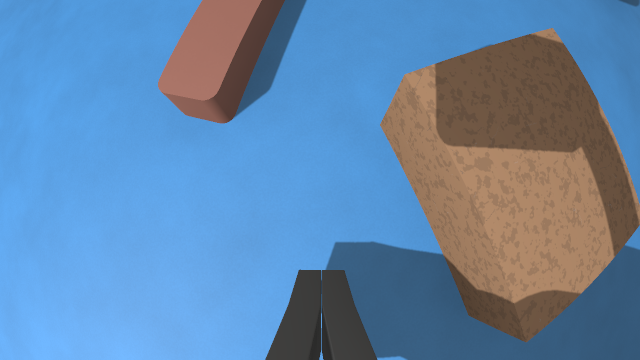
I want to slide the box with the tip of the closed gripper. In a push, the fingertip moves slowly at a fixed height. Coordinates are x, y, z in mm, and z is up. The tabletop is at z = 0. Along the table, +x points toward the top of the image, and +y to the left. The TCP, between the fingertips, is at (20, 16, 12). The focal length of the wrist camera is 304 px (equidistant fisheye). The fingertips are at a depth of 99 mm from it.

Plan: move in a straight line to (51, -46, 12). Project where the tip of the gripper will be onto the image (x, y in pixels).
(483, 203)

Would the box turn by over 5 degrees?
No.

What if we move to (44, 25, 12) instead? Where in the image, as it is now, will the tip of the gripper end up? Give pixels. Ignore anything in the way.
(293, 225)

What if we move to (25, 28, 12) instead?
(285, 280)
